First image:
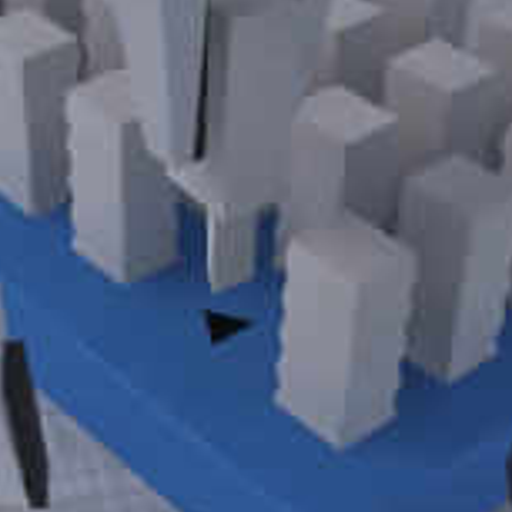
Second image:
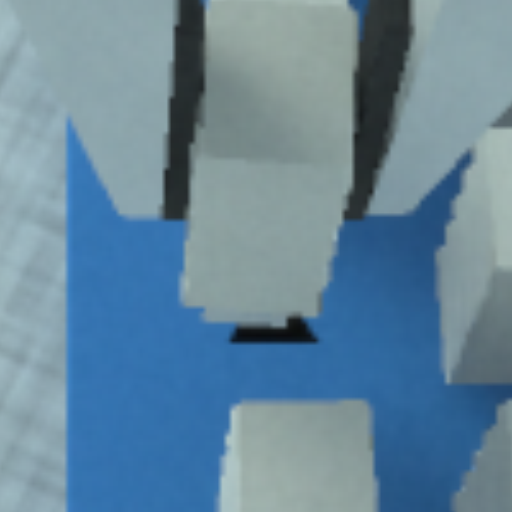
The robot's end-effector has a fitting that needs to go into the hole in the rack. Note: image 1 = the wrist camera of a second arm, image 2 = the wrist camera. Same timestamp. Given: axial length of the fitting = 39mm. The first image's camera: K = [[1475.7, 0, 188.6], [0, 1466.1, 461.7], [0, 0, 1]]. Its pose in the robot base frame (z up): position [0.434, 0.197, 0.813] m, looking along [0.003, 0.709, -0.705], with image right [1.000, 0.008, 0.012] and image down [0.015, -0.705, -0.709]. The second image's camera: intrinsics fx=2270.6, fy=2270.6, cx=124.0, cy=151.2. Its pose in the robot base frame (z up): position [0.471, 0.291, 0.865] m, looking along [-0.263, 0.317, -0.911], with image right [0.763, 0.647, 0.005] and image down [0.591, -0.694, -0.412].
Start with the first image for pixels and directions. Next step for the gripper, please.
Twist the fitting 5° counterclockwise, as seen from its upper end. Shift the fitting 4.0 mm to the far side. Then guide it straight in.
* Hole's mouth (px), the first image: [223, 325]
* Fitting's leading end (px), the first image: [224, 278]
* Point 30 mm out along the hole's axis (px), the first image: [231, 130]
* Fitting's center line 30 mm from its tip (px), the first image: [231, 64]
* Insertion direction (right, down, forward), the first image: [-0.01, 0.71, 0.70]
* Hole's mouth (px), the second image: [272, 317]
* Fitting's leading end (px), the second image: [245, 302]
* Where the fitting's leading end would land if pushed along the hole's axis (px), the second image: [238, 350]
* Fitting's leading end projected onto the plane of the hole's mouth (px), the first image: [221, 345]
